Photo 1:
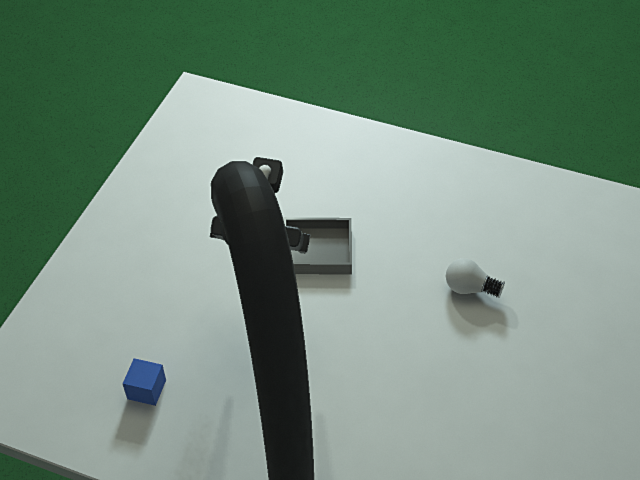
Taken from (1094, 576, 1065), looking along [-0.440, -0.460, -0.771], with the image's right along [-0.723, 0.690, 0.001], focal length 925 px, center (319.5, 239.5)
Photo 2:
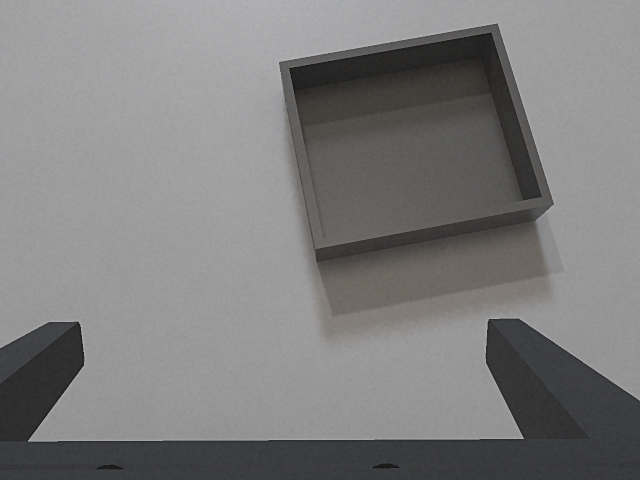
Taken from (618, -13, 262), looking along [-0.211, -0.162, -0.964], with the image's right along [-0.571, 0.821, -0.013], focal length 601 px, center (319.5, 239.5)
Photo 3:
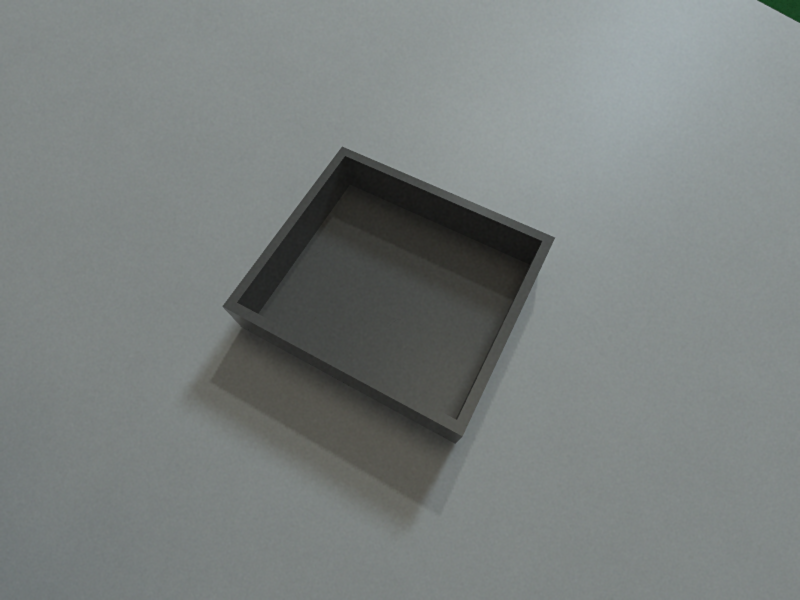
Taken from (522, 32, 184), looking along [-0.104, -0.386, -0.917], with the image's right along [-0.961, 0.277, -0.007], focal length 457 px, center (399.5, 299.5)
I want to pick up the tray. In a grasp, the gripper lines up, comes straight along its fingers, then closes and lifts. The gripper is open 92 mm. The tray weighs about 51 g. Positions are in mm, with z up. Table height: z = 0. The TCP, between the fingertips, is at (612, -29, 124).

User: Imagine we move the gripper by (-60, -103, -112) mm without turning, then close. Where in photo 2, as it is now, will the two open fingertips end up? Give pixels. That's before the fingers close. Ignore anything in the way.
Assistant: (95, 129) and (296, 127)

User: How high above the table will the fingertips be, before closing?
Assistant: 12 mm

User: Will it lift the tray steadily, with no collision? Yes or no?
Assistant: No

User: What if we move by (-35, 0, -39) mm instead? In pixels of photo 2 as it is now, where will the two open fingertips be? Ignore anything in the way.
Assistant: (209, 259) and (513, 257)
